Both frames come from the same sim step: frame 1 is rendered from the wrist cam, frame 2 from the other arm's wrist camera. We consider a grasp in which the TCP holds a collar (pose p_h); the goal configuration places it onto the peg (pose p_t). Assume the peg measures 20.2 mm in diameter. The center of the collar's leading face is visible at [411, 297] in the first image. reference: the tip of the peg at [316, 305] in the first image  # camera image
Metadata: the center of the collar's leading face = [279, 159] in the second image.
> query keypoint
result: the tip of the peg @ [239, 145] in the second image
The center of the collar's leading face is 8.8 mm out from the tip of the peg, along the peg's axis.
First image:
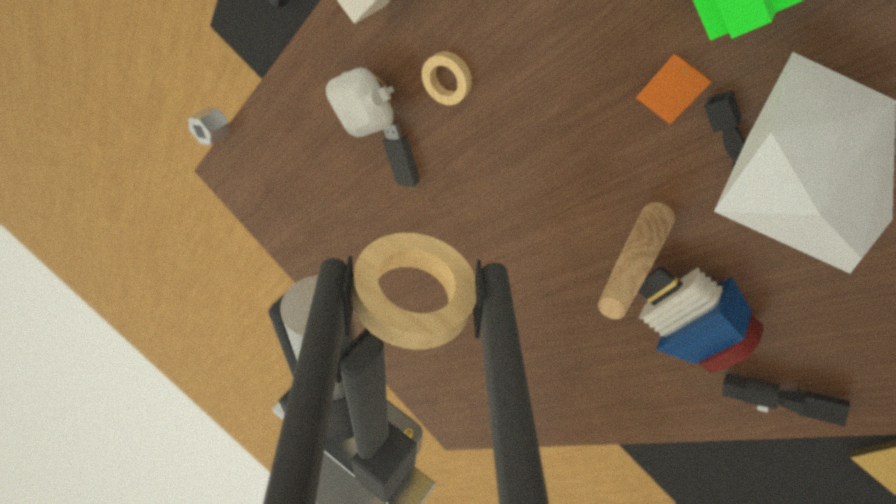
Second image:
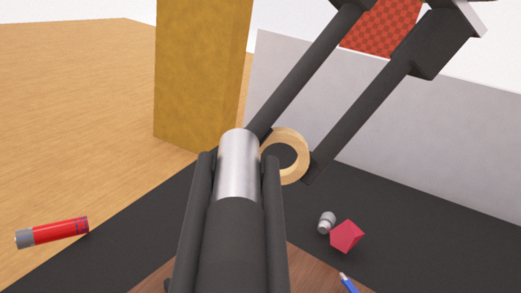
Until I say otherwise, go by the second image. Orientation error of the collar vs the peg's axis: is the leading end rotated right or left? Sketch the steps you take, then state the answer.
Leading end at [279, 159]
10 mm back along its center line: [279, 151]
If it were straight, that would be at [278, 149]
The difference has a component of 1.2 px right
At about 1.73 px/mm, that's 1.2 / 1.73 = 0.7 mm
Its tail end leans asin(0.7 / 10) = 4° that way, so its leading end points left
Answer: left
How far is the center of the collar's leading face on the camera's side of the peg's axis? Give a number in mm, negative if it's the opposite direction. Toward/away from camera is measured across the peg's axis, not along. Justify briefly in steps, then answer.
The second image: leading end at [279, 159], peg at [239, 145]
The first image: leading end at [411, 297], peg at [316, 305]
Let g be the gap along the axis, d the offset away from the second image's camera, and s the offset to the right in the second image
s ≈ 21.0 mm
In the second image it looks -6.9 mm out along the axis: 0.59 g - 0.81 d + 0.08 s = -6.9
In the first image it looks -4.2 mm out along the axis: 0.52 g + 0.41 d - 0.75 s = -4.2
Solving: g = 8.8 mm, d = 17.0 mm
Answer: -17.0
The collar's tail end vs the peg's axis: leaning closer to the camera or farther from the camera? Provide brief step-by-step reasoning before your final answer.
Leading end at [279, 159]
10 mm back along its center line: [279, 151]
If it were straight, that would be at [278, 149]
The difference has a component of 2.7 px farther from the camera
At about 1.38 px/mm, that's 2.7 / 1.38 = 2.0 mm
Its tail end leans asin(2.0 / 10) = 12° that way, so its leading end points closer to the camera
Answer: farther
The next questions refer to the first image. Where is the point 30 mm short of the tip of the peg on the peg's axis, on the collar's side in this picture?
[301, 243]
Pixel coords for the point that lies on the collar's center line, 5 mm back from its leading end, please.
[415, 286]
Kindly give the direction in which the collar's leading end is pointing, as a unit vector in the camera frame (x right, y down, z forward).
[-0.24, 0.63, 0.73]
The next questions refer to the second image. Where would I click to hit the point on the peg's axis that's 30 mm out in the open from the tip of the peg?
[241, 114]
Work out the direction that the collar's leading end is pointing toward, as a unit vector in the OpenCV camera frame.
[-0.06, 0.42, -0.90]
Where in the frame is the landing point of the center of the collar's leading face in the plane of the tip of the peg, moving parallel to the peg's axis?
[280, 170]
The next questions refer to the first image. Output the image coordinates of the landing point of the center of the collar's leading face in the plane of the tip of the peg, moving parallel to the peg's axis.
[411, 312]
